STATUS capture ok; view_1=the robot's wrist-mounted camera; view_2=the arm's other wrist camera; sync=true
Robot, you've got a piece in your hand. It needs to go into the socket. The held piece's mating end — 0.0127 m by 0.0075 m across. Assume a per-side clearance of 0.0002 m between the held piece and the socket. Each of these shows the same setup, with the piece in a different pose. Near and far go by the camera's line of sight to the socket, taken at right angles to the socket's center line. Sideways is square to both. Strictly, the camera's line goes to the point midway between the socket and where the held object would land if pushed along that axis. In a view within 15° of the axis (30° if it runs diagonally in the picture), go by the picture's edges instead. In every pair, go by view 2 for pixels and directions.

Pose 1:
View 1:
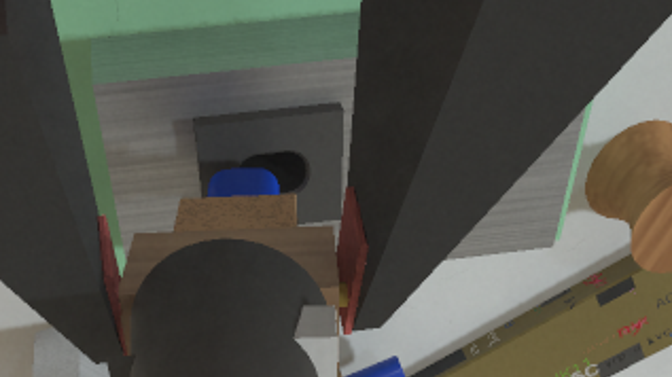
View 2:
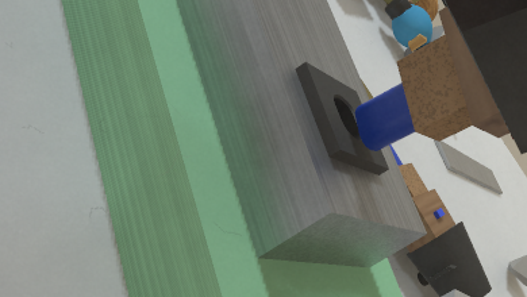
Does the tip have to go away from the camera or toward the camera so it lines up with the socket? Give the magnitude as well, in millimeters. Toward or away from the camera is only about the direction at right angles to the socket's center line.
3.2 mm away
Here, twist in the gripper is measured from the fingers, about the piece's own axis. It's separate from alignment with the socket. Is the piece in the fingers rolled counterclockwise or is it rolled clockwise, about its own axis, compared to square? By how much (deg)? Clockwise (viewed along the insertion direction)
0°
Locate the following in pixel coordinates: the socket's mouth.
[349, 117]

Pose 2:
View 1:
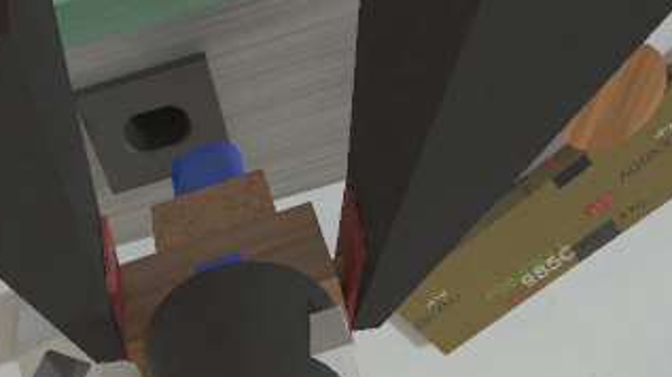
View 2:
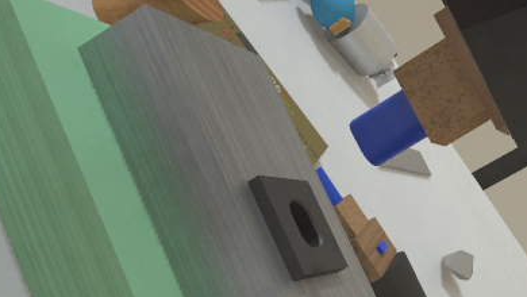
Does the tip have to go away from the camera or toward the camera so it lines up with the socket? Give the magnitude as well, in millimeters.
1.9 mm away
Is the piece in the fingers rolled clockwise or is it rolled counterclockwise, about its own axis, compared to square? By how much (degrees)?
13° counterclockwise
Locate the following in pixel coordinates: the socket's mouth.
[306, 223]

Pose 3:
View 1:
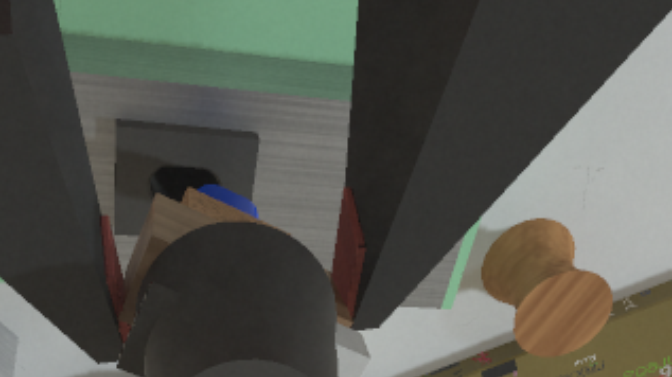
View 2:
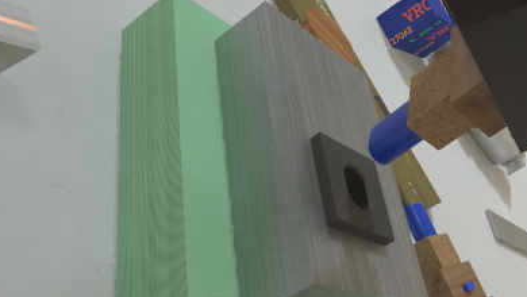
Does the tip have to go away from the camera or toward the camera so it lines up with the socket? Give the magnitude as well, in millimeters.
3.6 mm toward
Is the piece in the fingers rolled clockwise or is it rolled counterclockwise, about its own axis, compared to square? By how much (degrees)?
30° clockwise
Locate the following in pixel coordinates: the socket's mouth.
[358, 187]

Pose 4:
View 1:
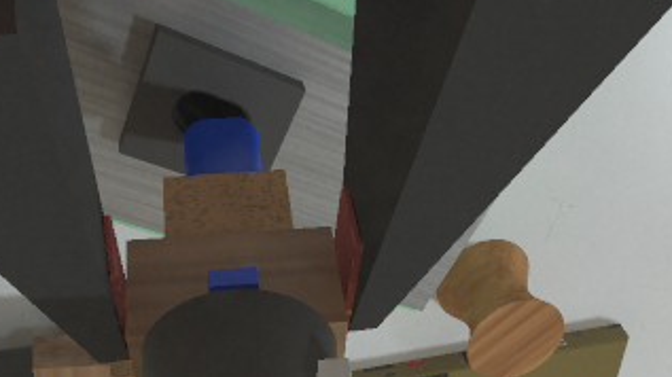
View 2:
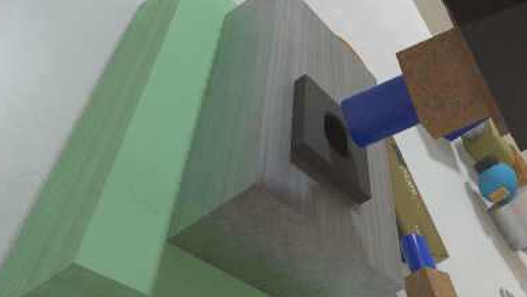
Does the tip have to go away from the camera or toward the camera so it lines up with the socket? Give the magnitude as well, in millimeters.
1.5 mm toward
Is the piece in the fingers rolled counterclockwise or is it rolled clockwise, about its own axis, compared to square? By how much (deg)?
0°
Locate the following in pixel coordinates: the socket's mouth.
[338, 134]
